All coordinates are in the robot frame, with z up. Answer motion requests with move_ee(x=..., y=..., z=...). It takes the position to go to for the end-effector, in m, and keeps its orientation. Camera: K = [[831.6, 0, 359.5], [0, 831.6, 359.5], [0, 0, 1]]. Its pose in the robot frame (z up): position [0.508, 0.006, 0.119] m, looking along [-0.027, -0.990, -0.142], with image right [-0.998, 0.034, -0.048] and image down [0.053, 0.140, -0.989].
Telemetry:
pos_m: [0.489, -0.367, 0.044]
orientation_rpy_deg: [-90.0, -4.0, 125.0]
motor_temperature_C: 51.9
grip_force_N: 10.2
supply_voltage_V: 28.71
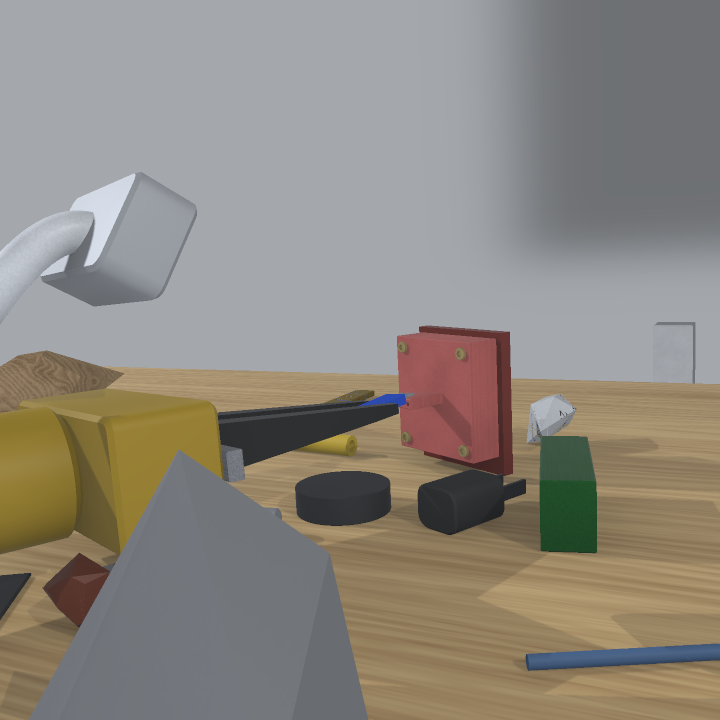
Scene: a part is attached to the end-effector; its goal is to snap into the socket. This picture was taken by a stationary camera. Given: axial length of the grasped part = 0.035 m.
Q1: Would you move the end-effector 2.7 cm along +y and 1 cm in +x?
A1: move_ee(x=0.499, y=-0.340, z=0.044)
